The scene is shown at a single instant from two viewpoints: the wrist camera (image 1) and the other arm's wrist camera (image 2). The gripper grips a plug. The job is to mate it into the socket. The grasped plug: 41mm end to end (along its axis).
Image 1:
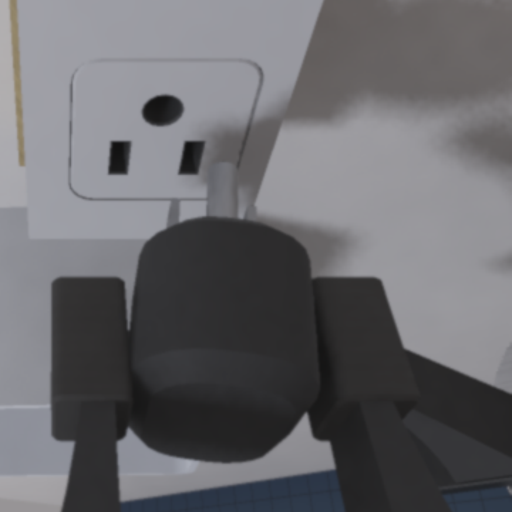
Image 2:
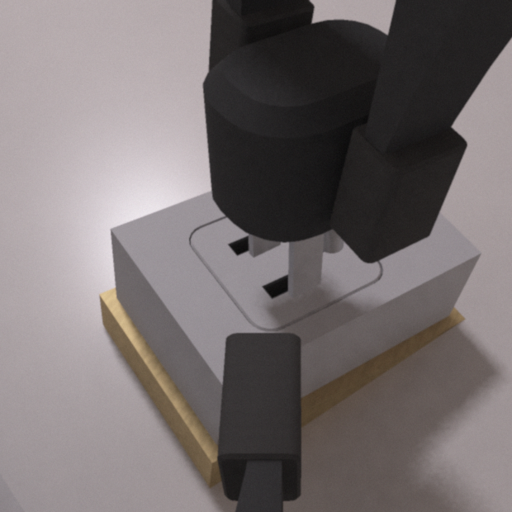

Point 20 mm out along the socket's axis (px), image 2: [300, 183]
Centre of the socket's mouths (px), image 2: [286, 254]
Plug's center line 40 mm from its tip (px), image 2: [314, 65]
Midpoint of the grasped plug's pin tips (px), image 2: [306, 258]

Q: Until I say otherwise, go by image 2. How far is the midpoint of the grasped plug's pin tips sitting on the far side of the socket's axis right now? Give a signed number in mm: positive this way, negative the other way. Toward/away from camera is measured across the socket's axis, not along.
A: -9

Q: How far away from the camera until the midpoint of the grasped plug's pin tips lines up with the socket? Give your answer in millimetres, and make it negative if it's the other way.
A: 9

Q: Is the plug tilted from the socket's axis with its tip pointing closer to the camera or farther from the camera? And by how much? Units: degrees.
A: Closer, 3.6 deg

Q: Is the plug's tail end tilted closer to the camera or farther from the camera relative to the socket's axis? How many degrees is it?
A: Farther, 3.6 deg
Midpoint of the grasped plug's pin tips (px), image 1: [215, 192]
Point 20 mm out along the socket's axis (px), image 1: [169, 227]
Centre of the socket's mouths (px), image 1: [158, 137]
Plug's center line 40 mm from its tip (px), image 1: [212, 420]
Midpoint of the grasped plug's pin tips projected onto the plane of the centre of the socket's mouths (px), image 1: [208, 151]

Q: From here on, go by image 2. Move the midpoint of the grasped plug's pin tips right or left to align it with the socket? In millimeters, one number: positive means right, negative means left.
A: -4
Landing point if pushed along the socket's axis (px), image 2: [299, 290]

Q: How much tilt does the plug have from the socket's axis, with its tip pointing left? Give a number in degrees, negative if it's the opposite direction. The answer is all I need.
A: -7.4
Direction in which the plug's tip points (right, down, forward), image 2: [-0.02, 0.66, 0.75]
